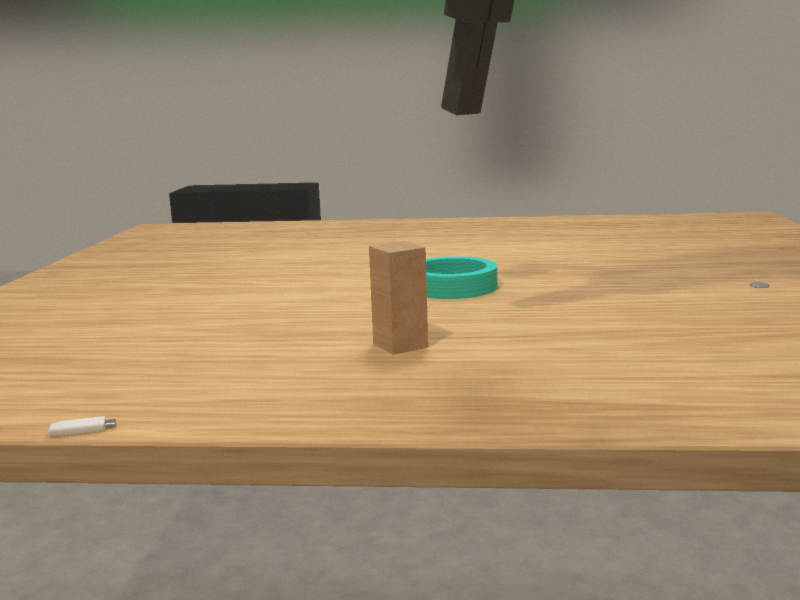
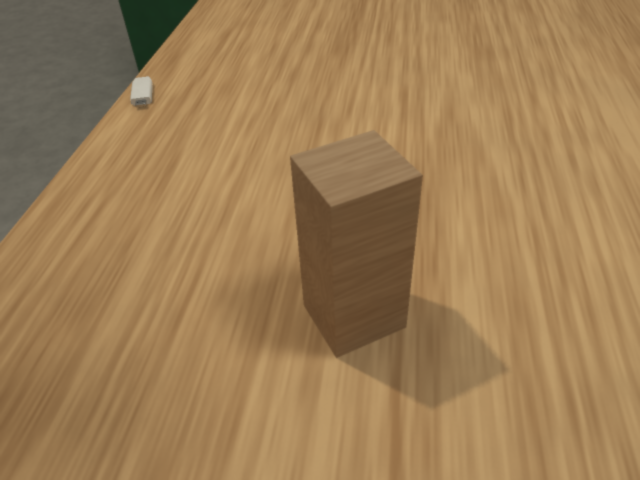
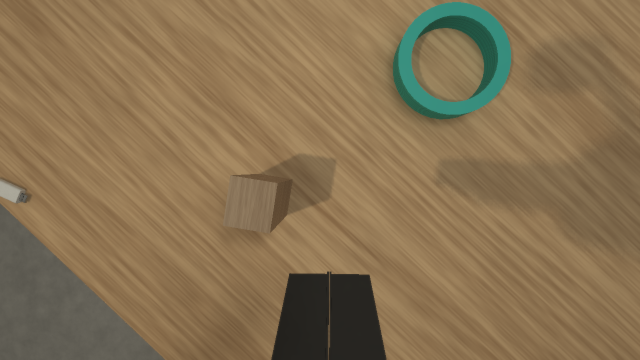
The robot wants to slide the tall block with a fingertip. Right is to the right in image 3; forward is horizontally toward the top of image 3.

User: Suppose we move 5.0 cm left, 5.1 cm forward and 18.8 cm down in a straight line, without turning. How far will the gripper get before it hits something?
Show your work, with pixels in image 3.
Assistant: Path of the gripper's tip: (329, 295) to (277, 162)
Height above the table: 19.4 cm to 0.6 cm
After 11.3 cm, a finger hits the tall block at (274, 202).
Answer: About 11.3 cm
